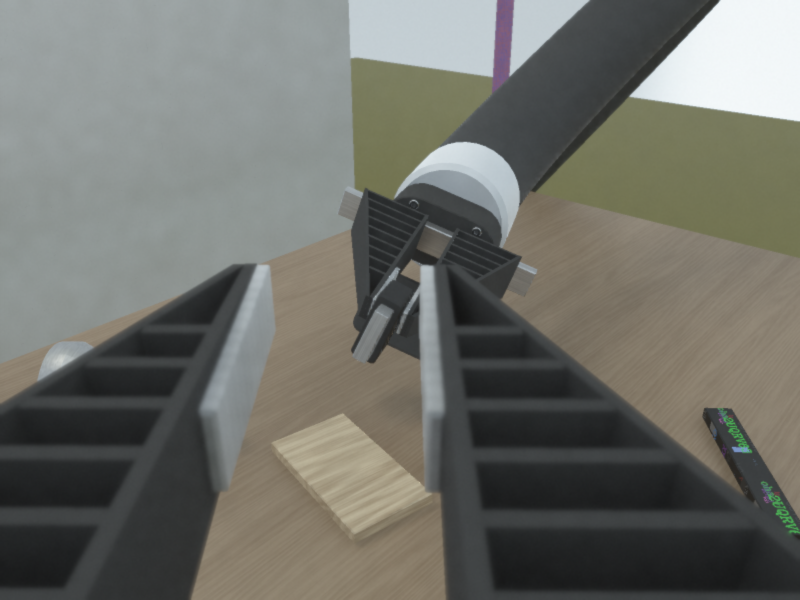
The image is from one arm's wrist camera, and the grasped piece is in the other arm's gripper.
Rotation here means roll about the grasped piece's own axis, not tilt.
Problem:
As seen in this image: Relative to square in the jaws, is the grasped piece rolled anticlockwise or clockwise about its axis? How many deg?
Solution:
4° clockwise
